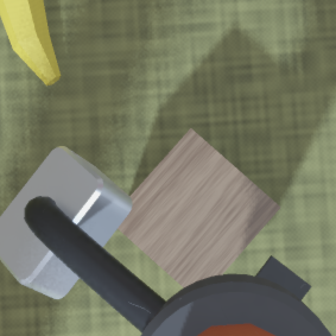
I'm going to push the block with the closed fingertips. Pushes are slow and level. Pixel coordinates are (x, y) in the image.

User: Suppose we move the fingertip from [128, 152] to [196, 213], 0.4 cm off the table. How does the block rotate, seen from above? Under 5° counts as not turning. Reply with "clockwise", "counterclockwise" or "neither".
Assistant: neither
